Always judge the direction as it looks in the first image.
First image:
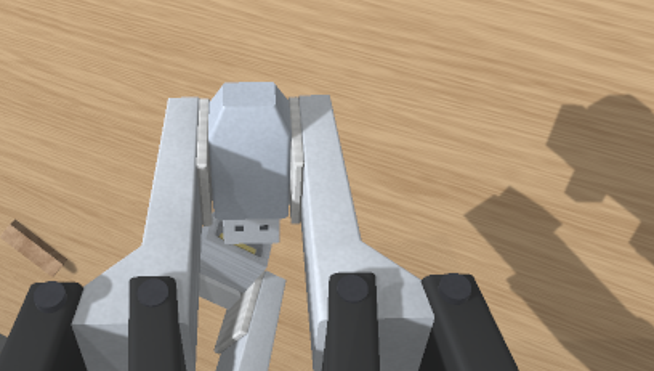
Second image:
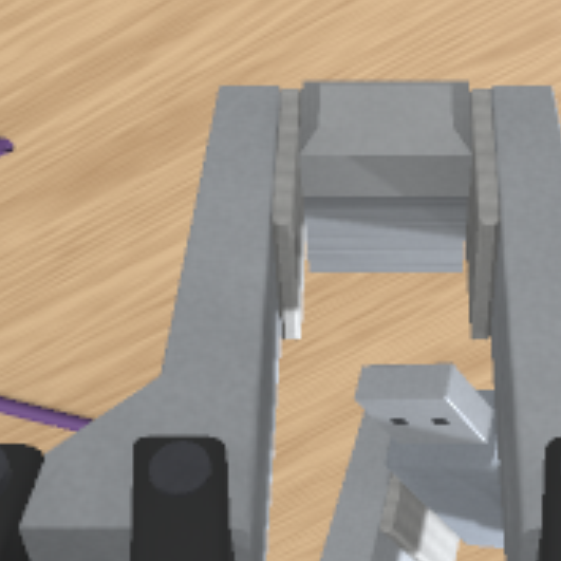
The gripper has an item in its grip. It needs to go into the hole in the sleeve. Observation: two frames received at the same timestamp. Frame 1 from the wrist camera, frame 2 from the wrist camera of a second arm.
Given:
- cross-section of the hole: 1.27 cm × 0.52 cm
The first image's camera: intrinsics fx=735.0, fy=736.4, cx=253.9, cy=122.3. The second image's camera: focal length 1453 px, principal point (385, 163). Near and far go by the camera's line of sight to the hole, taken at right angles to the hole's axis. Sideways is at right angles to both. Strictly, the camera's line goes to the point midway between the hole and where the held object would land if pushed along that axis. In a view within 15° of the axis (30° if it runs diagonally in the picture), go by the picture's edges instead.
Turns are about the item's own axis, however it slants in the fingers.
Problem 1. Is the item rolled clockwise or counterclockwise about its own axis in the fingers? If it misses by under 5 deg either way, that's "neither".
neither
